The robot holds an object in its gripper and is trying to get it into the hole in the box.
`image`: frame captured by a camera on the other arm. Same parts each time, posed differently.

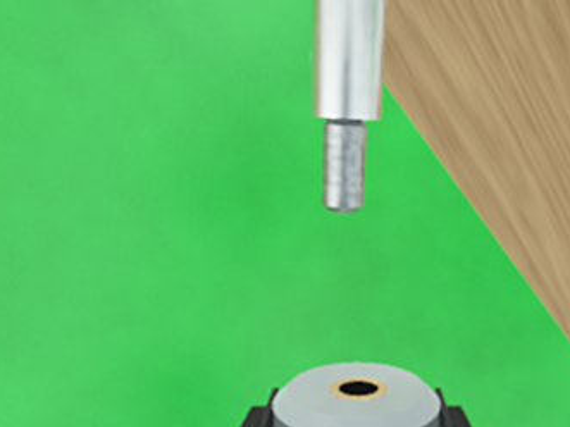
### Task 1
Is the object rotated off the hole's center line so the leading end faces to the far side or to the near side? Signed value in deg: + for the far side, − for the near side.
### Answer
1

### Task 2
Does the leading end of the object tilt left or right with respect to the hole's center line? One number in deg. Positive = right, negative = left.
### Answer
-3

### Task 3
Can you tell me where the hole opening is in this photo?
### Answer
[358, 388]

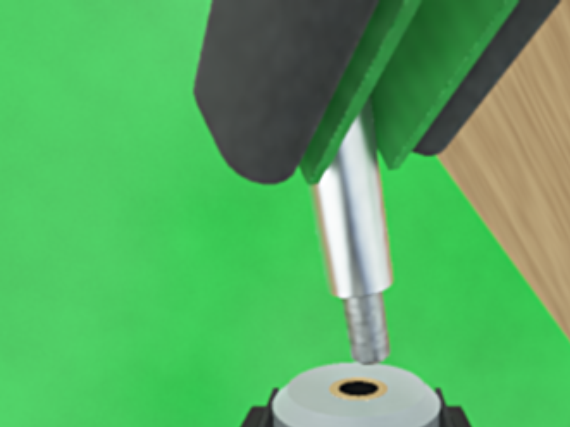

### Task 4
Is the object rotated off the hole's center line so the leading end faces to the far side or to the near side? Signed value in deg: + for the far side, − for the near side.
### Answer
7

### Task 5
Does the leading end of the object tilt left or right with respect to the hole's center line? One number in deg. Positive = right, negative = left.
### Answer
8

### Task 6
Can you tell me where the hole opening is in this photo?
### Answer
[358, 388]

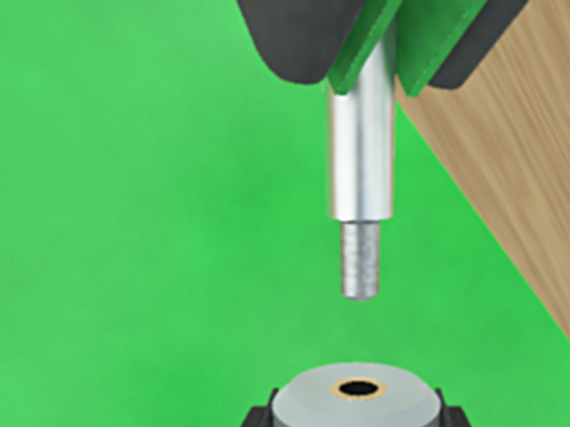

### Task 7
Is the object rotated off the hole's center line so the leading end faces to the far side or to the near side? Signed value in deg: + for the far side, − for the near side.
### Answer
0

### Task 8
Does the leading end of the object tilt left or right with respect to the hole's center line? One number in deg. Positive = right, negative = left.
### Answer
0

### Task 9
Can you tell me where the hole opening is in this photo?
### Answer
[358, 388]

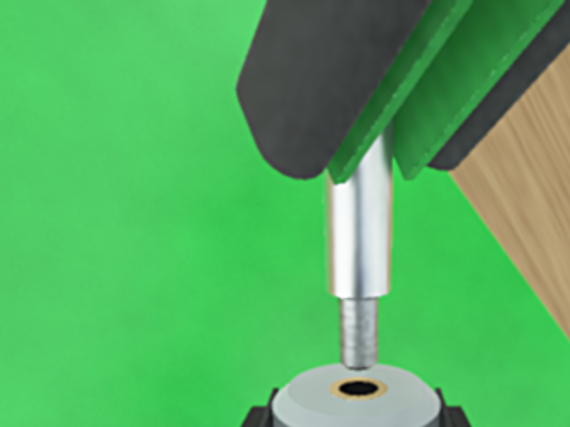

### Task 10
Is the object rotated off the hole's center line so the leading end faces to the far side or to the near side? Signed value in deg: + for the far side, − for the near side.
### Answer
0

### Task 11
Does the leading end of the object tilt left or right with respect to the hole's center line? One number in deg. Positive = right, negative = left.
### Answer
0

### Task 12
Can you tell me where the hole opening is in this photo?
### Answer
[358, 388]

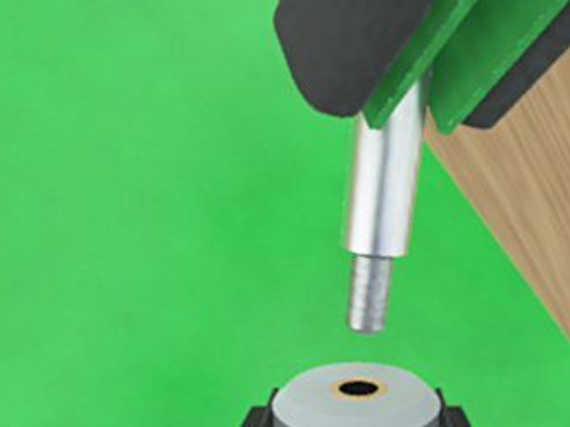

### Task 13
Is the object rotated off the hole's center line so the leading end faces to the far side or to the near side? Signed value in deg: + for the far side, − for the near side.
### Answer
-1

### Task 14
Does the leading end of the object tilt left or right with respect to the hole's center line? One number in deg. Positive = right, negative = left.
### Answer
-6

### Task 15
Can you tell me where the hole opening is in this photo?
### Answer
[358, 388]

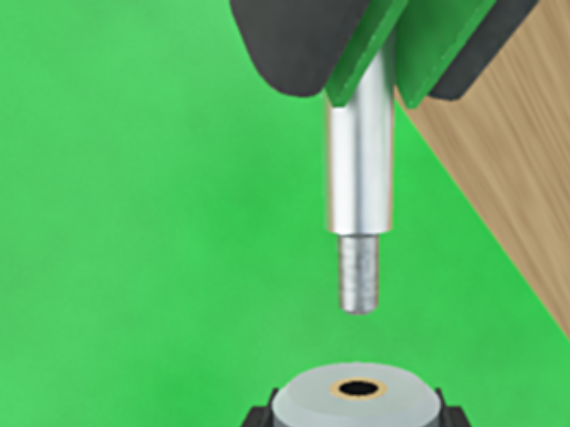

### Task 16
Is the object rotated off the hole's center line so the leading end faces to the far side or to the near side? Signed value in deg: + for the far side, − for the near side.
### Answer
0

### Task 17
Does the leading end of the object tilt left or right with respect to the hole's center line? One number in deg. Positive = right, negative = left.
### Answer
0

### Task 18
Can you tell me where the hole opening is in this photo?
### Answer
[358, 388]

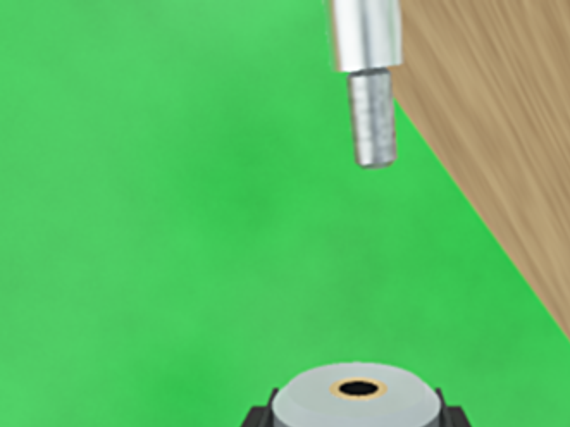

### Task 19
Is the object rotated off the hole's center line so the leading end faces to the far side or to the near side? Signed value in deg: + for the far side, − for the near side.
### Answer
5

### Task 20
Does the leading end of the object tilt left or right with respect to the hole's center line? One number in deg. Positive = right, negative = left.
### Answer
6

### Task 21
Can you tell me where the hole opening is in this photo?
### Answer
[358, 388]

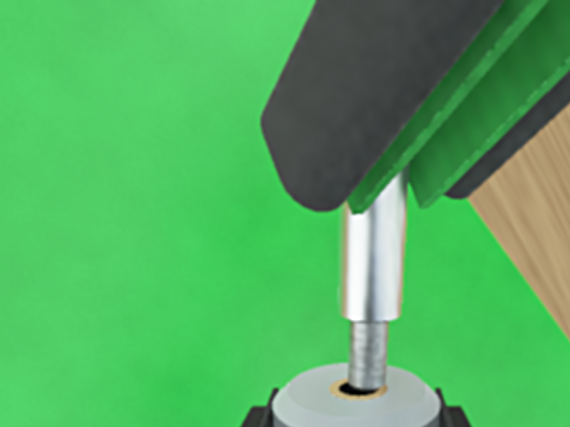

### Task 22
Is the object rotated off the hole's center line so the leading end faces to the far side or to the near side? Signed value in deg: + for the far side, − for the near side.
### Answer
-1

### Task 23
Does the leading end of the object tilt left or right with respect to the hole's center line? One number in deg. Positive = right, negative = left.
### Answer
-2

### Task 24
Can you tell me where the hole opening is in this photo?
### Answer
[358, 388]
